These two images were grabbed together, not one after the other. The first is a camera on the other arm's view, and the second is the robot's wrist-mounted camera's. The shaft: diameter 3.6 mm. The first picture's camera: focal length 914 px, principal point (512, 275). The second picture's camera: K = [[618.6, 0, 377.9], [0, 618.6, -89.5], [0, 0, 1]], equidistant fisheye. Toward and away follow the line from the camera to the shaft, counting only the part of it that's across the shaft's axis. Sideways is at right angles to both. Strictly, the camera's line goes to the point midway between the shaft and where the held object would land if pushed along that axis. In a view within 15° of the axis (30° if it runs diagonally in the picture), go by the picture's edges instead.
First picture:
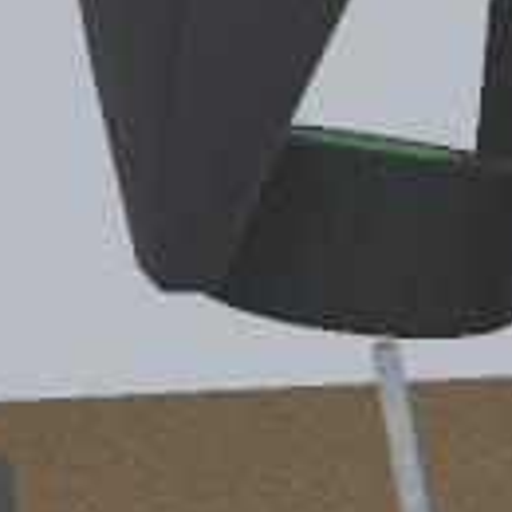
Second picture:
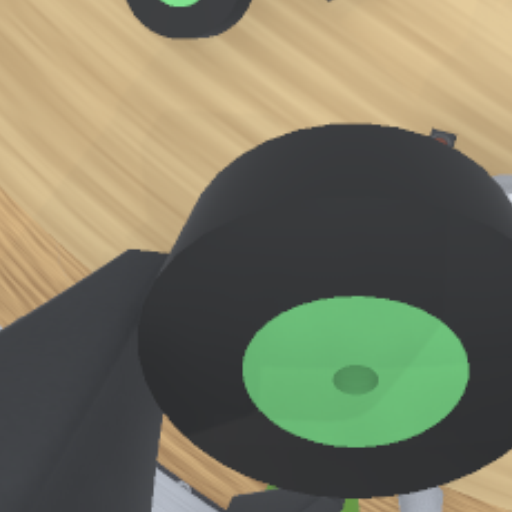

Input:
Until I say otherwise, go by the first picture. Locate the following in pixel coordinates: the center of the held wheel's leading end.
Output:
(358, 292)
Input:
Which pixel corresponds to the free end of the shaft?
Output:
(384, 343)
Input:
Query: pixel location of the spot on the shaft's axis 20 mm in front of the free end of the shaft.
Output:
(357, 193)
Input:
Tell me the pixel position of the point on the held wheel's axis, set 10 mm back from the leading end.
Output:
(368, 218)
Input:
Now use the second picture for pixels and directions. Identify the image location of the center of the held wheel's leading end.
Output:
(354, 277)
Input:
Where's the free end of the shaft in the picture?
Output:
(363, 286)
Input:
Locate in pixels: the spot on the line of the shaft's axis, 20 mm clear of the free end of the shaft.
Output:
(327, 349)
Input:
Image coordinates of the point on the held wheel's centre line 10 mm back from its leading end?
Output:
(355, 324)
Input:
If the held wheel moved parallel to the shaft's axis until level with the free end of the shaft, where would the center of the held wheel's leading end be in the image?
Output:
(365, 260)
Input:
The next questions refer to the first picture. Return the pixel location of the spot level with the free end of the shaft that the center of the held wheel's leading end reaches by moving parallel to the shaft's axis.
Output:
(367, 340)
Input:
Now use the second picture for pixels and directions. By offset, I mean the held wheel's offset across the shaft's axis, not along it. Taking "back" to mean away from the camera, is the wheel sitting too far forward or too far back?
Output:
too far forward
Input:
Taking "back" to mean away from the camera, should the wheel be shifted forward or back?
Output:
back
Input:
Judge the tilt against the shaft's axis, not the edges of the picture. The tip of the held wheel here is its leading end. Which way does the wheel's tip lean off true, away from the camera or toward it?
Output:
Toward
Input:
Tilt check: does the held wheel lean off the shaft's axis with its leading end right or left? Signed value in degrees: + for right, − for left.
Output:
-16.7
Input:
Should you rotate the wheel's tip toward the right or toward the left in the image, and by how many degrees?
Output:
Toward the right, 16.7°
